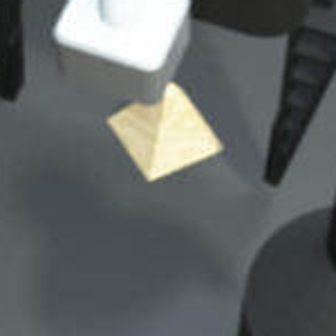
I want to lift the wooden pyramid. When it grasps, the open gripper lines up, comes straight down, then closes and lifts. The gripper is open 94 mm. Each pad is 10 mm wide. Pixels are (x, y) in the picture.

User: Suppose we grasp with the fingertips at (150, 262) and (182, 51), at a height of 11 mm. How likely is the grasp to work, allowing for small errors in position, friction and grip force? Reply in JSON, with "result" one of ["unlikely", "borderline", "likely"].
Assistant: {"result": "borderline"}
